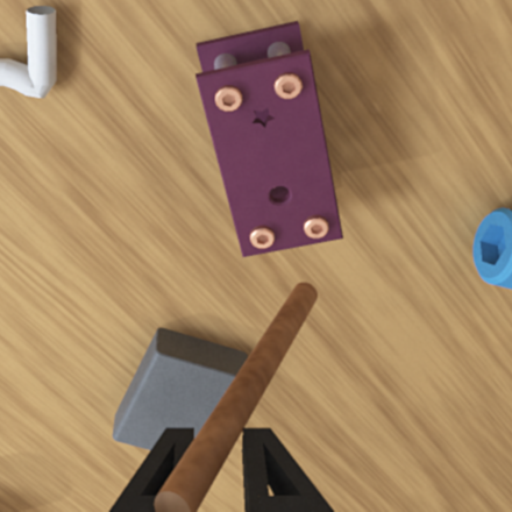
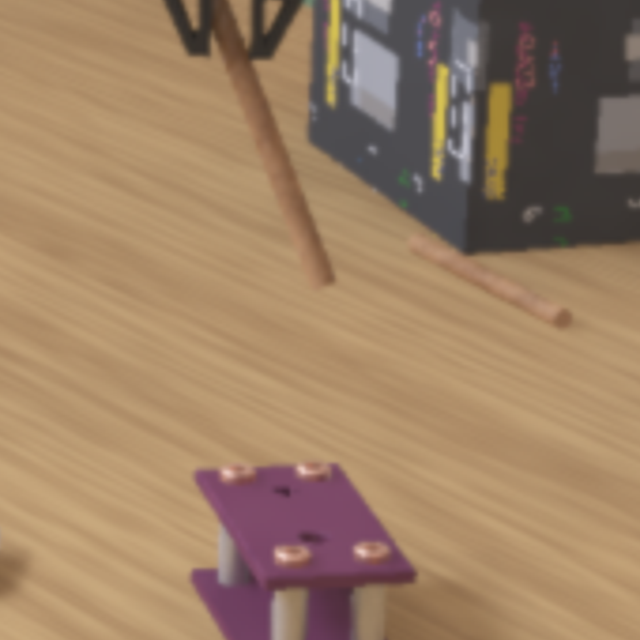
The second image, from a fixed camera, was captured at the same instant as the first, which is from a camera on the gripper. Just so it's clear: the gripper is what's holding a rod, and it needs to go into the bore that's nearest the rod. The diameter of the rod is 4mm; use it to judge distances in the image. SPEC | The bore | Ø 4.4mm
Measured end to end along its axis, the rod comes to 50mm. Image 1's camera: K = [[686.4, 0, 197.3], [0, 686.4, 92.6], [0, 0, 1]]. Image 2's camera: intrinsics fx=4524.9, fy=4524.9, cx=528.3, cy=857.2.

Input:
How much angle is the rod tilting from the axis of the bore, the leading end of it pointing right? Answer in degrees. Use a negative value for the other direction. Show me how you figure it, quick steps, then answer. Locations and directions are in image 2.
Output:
Leading end at (324, 286)
30 mm back along its center line: (250, 93)
If it were straight, that would be at (334, 87)
The difference has a component of 84.5 px left
At about 6.9 px/mm, that's 84.5 / 6.9 = 12.2 mm
Its rear end leans asin(12.2 / 30) = 24° that way, so its leading end points right
Answer: +24
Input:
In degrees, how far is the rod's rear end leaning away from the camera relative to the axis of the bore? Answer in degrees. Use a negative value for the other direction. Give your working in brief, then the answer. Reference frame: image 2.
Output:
If it were straight, the rod would be seen about 72° from end-on
It's seen about 87° from end-on
Its rear end leans 87 - 72 = 15° farther from the camera, so its leading end points closer to the camera
Answer: +15
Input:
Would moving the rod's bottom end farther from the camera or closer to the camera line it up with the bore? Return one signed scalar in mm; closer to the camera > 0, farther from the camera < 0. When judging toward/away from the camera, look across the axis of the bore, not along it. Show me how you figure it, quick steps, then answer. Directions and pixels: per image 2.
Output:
Image 2: leading end at (324, 286), bore at (315, 537)
Image 1: leading end at (305, 293), bore at (280, 195)
Let g be the gap along the axis, d the offset away from image 2's camera, and s the offset to the right in image 2
s ≈ -0.4 mm
In image 2 it looks 36.8 mm out along the axis: 0.93 g + 0.36 d = 36.8
In image 1 it looks 16.2 mm out along the axis: 0.57 g - 0.8 d + 0.2 s = 16.2
Solving: g = 37.2 mm, d = 6.1 mm
Answer: +6.1
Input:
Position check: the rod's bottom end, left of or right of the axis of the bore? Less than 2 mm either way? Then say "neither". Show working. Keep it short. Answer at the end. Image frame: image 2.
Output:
Leading end at (324, 286), bore at (315, 537)
Gap along the axis ≈ 37.1 mm
Pushed straight in, it lands at (313, 522)
Its miss has a component of 2.6 px left
Scale that way ≈ 6.67 px/mm
Offset = 2.6 / 6.67 = 0.4 mm
Answer: neither
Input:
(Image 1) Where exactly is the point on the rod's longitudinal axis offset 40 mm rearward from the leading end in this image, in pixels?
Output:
(211, 446)
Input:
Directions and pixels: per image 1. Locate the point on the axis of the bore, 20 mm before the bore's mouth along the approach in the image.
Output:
(291, 255)
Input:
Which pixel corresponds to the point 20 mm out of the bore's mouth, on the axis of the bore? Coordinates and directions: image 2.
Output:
(321, 410)
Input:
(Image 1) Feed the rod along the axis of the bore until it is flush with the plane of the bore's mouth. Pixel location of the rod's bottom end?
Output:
(280, 171)
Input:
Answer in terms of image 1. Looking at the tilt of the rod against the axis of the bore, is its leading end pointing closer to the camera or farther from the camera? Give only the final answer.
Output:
Farther
